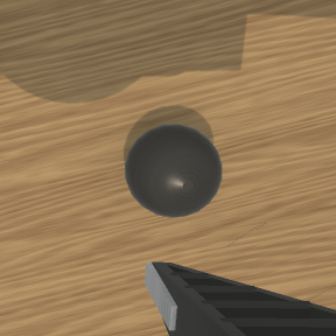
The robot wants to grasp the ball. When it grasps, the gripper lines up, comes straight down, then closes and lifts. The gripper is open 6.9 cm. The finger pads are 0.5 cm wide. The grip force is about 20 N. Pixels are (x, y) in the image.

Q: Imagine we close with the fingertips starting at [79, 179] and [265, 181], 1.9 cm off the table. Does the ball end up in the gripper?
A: Yes
